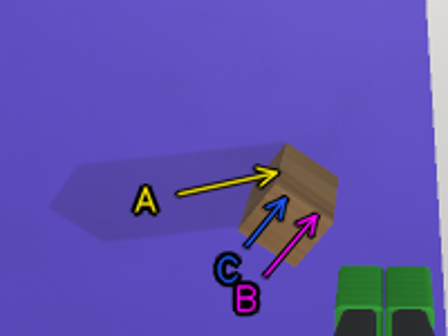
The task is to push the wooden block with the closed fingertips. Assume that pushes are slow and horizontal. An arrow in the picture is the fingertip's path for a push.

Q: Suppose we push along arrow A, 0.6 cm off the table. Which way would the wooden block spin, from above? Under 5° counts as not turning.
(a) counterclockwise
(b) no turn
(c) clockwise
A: c
